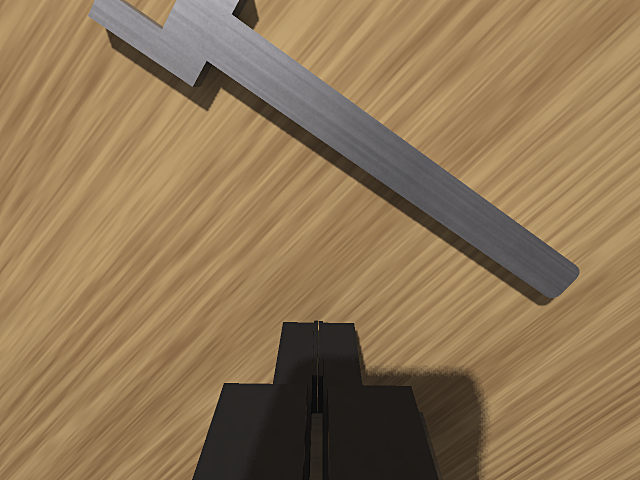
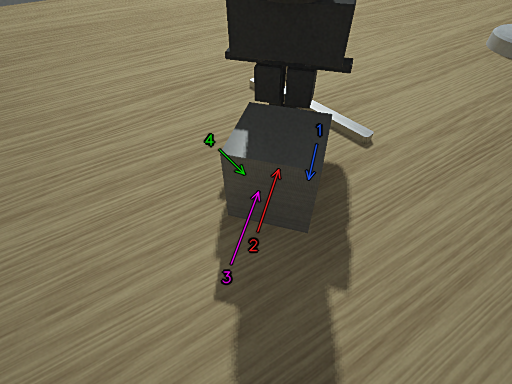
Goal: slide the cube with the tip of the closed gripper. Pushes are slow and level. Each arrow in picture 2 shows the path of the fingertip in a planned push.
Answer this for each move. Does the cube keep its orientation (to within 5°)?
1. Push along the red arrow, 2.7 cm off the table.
Yes.
